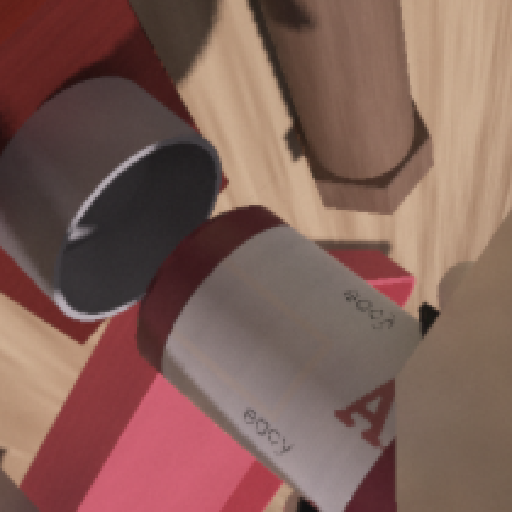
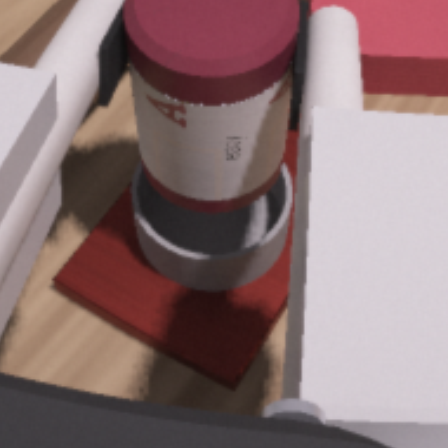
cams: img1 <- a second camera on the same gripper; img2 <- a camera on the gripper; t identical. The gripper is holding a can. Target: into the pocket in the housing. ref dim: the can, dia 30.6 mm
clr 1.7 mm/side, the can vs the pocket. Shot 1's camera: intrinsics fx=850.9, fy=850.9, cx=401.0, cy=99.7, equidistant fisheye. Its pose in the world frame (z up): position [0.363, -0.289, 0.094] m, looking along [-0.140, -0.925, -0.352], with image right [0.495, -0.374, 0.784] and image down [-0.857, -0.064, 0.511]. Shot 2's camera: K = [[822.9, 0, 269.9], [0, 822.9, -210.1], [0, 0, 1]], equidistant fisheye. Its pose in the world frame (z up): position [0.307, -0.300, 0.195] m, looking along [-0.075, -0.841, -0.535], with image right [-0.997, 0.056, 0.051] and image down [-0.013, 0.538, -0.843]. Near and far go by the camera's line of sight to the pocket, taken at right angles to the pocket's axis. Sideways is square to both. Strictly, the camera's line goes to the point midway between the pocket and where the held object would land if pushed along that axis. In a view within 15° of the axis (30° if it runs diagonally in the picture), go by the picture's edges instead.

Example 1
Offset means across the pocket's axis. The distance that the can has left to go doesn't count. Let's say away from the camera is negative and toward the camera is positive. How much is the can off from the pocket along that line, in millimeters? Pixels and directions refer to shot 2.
-1 mm
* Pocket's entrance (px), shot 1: [142, 231]
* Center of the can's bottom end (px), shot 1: [199, 278]
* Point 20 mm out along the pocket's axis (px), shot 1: [229, 307]
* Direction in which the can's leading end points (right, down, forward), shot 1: [-0.79, -0.51, 0.35]
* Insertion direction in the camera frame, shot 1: [-0.78, -0.51, 0.35]
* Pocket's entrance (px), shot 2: [211, 189]
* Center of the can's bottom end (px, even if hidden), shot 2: [212, 156]
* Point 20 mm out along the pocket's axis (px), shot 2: [211, 143]
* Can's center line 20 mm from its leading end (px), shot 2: [211, 104]
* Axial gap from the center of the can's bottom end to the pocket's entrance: 13 mm
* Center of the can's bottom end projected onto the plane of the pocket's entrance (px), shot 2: [212, 185]
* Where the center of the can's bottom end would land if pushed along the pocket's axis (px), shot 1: [146, 231]

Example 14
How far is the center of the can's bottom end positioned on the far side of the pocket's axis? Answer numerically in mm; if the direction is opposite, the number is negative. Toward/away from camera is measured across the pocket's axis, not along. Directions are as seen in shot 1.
1
